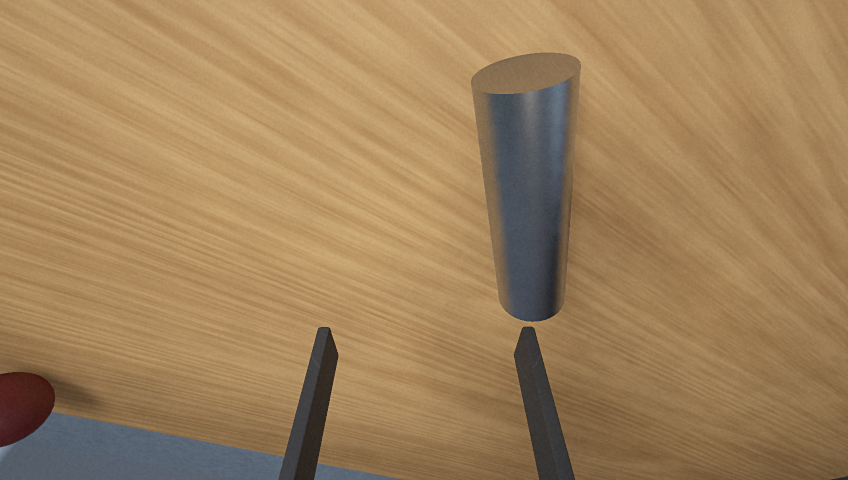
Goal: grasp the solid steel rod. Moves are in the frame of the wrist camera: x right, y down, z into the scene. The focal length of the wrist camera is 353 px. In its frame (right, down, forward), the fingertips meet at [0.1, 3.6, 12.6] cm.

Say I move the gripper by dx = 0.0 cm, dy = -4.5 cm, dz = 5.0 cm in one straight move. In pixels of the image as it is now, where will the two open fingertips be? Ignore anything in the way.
[360, 221] and [490, 220]

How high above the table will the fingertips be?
1.1 cm

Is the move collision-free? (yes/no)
no

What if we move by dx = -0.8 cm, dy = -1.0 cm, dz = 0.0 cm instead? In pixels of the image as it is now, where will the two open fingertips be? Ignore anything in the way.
[312, 311] and [494, 311]

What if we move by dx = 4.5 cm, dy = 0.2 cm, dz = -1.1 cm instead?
[464, 355] and [663, 355]

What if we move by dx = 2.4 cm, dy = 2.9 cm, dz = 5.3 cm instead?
[408, 366] and [536, 366]

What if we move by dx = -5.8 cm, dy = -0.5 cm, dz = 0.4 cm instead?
[182, 324] and [358, 324]
